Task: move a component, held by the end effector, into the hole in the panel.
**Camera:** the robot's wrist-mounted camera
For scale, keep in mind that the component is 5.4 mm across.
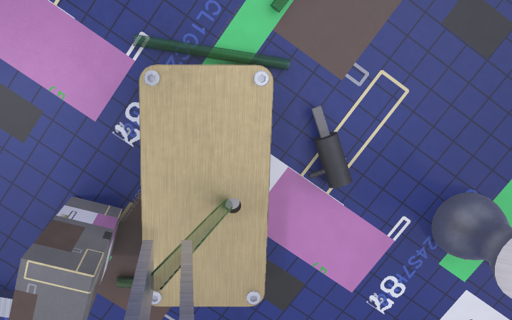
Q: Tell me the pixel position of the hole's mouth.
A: (233, 205)
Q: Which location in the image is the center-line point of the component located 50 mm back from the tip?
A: (185, 250)
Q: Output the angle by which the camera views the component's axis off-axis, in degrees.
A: 24°
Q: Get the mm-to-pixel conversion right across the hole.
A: 2.3
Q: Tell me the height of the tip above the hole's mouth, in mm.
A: 1 mm
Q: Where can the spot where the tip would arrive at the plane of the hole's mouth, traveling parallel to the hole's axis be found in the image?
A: (226, 204)
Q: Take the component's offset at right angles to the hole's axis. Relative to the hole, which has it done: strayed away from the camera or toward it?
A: toward
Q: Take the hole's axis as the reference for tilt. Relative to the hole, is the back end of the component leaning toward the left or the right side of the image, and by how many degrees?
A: Toward the left side, 20 degrees
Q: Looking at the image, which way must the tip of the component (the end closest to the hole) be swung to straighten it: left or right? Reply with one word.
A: left
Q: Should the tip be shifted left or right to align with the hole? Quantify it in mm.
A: right, 3 mm
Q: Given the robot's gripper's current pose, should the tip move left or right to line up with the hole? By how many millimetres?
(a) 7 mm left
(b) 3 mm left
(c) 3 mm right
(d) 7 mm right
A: c
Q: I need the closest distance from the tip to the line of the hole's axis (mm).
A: 3 mm
